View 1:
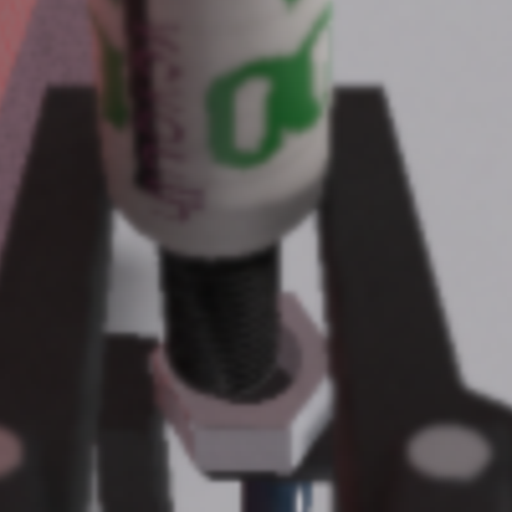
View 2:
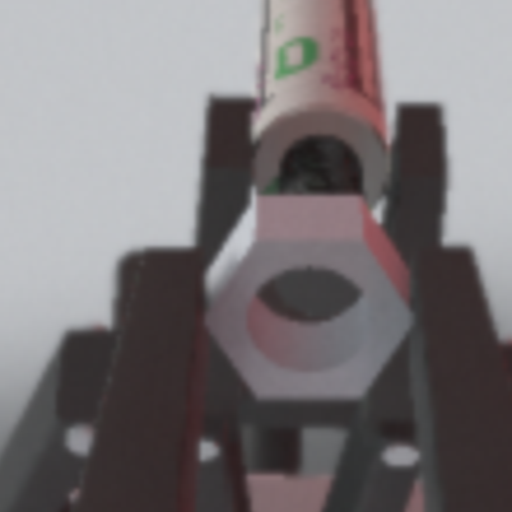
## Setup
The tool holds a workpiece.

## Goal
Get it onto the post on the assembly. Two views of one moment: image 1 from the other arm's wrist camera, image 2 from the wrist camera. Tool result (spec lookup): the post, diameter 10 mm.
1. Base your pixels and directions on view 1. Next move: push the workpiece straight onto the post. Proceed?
Not yet. Shift the workpiece 2 mm left and 11 mm closer to the camera. Then push it straight on.
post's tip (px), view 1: (222, 352)
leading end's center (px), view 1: (246, 357)
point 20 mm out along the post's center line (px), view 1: (226, 463)
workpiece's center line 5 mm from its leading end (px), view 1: (246, 384)
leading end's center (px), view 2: (308, 272)
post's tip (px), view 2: (322, 278)
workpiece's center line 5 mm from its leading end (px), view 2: (308, 300)
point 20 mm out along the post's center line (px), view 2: (323, 384)
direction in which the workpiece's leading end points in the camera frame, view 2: [-0.01, -0.34, 0.94]
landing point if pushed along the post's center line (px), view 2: (308, 185)
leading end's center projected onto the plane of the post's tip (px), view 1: (244, 251)
